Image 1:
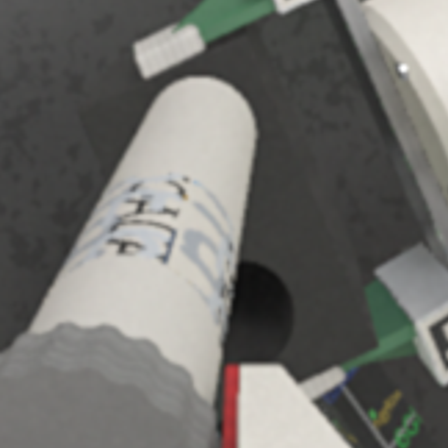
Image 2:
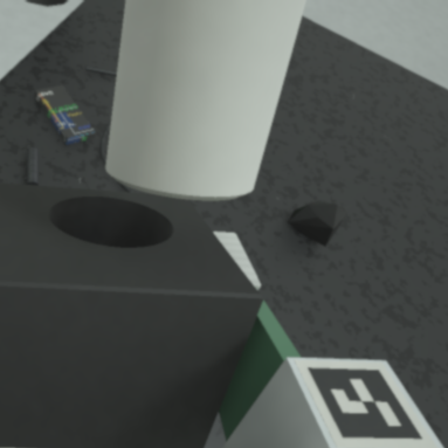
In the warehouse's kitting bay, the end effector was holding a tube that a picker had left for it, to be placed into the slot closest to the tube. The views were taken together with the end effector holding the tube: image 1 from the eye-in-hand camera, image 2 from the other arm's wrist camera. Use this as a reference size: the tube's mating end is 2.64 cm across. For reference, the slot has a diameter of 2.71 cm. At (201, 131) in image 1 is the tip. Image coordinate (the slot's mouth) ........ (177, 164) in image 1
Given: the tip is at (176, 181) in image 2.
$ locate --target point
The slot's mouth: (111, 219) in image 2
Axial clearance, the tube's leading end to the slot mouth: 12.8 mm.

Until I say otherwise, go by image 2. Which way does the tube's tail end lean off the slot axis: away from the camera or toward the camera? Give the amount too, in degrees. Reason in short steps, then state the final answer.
If it were straight, the tube would be seen about 73° from end-on
It's seen about 78° from end-on
Its tail end leans 78 - 73 = 5° away from the camera, so its tip points toward the camera
Final answer: 5 degrees away

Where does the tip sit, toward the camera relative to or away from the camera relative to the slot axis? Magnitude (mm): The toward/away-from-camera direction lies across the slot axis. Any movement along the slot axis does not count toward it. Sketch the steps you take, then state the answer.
Image 2: tip at (176, 181), slot at (111, 219)
Image 1: tip at (201, 131), slot at (177, 164)
Let g be the gap along the axis, d the offset away from image 2's camera, and s the offset to the right in image 2
s ≈ 11.3 mm
In image 2 it looks 8.5 mm out along the axis: 0.93 g + 0.37 d - 0.02 s = 8.5
In image 1 it looks 3.6 mm across the axis (right is positive): -0.93 d - 0.38 s = 3.6
Solving: g = 12.8 mm, d = -8.5 mm
Final answer: 8.5 mm toward

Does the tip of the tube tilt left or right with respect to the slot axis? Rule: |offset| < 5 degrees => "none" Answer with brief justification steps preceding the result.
Tip at (176, 181)
20 mm back along its center line: (201, 56)
If it were straight, that would be at (206, 57)
The difference has a component of 4.0 px left
At about 6.35 px/mm, that's 4.0 / 6.35 = 0.6 mm
Its tail end leans asin(0.6 / 20) = 2° that way, so its tip points right
Final answer: none

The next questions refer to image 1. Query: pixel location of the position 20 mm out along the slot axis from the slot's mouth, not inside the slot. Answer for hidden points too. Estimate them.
(169, 197)

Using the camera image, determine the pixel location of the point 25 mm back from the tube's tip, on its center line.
(185, 176)

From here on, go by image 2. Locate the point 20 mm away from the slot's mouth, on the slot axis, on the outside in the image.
(126, 121)

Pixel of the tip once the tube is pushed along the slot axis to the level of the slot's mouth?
(161, 244)

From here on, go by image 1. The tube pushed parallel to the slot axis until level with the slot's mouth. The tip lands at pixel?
(204, 114)

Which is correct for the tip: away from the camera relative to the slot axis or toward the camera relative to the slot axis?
Toward

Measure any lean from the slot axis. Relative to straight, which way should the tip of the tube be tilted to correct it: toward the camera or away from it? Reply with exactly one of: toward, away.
away

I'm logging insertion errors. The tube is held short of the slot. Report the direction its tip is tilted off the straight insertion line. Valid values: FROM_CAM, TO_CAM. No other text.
TO_CAM
